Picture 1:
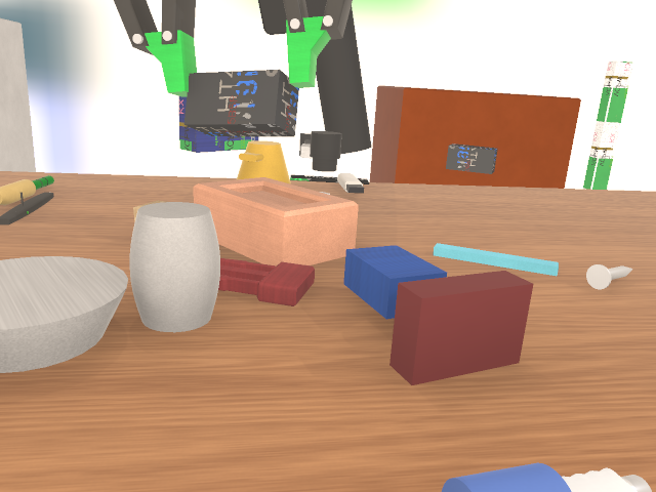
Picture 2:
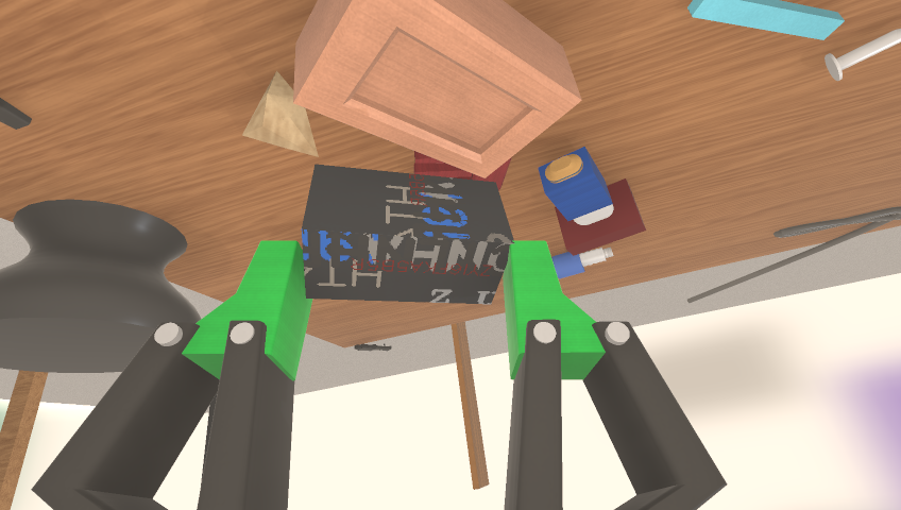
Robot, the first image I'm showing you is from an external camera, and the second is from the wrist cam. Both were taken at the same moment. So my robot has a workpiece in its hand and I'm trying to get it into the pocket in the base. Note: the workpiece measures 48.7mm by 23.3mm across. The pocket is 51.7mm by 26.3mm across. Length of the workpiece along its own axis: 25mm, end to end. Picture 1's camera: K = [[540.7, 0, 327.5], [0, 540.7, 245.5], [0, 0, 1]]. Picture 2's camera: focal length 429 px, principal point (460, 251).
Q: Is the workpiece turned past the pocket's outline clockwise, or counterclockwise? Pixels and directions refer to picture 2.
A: counterclockwise
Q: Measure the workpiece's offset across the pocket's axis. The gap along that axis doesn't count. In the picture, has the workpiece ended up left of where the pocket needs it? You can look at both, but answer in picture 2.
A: Yes
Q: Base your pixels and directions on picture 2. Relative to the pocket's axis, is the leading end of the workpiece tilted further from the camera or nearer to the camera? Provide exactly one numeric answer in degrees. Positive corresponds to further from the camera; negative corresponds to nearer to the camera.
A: 19
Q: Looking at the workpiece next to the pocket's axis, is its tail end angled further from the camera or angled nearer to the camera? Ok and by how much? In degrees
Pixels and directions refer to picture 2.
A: 19° nearer
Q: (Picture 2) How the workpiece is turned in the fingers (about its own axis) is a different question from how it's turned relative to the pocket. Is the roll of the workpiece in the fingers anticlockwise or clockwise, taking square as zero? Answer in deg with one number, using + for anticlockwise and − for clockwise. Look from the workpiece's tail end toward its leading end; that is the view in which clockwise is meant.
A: -11
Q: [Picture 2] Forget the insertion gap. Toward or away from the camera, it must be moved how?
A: Toward the camera
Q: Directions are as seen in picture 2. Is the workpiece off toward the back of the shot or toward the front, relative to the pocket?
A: Toward the back
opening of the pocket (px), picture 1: (273, 192)
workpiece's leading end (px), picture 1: (240, 130)
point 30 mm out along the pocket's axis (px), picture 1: (275, 133)
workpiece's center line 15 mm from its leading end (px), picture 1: (242, 100)
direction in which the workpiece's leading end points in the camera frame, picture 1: [-0.09, 1.00, -0.03]
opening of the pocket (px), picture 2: (448, 109)
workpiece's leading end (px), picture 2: (404, 207)
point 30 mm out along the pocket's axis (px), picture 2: (461, 188)
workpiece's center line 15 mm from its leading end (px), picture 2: (406, 242)
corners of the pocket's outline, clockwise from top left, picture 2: (399, 36), (534, 113), (481, 159), (351, 103)
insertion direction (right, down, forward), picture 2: [-0.14, -0.89, 0.44]
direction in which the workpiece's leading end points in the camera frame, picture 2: [-0.12, -0.70, 0.70]
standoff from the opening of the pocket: 30.5 mm
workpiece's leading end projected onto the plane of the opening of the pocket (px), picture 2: (397, 126)
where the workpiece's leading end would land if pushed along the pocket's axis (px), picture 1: (239, 191)
